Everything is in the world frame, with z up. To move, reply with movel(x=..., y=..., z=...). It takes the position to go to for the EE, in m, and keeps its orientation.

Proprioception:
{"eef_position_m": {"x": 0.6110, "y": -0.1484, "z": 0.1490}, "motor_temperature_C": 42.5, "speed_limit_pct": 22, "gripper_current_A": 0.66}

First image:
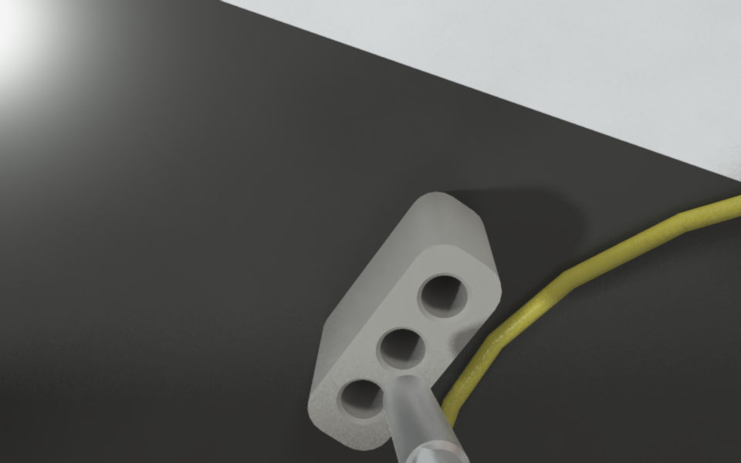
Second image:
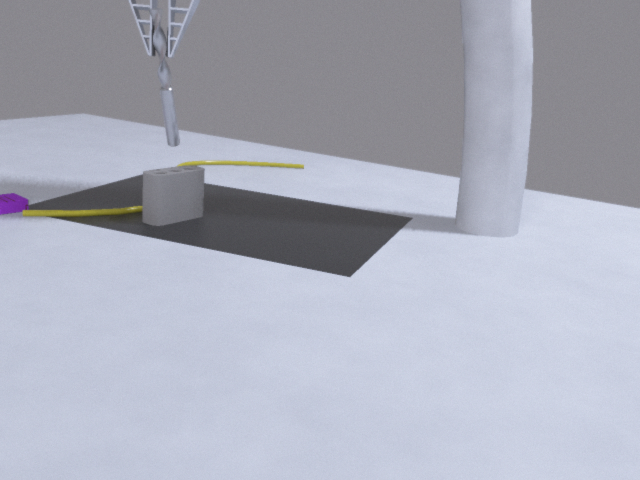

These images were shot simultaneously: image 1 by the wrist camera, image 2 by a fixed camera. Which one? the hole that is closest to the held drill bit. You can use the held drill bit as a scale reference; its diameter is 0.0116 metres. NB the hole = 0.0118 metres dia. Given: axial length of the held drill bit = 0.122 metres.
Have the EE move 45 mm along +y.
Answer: movel(x=0.6110, y=-0.1034, z=0.1490)
